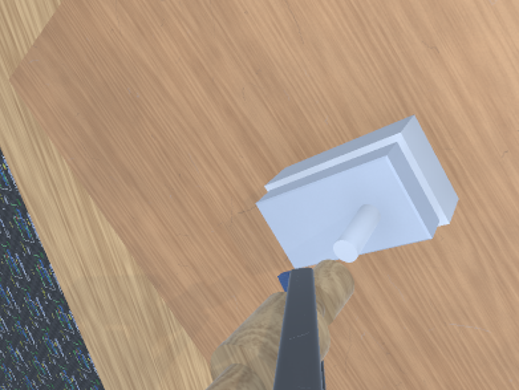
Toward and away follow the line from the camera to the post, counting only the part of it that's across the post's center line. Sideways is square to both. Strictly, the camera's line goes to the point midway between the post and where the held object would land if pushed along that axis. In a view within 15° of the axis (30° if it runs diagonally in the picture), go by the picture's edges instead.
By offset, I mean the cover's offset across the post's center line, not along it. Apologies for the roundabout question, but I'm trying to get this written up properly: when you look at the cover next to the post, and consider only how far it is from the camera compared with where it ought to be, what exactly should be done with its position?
Move it closer to the camera
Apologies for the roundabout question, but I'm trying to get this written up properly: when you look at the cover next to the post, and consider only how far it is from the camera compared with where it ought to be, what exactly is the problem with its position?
It's too far from the camera
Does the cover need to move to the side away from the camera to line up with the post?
No
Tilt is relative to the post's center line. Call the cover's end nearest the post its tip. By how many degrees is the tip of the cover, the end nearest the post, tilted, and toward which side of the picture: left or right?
5° to the right
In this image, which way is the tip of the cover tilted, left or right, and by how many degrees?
Right, 5 degrees
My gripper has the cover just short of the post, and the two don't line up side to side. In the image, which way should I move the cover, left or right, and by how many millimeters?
Left, 1.9 mm
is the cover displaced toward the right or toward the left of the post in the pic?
toward the right
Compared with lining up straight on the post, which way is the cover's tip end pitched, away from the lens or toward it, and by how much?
Away from the lens, 6°
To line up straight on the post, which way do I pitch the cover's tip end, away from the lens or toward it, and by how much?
Toward the lens, 6°
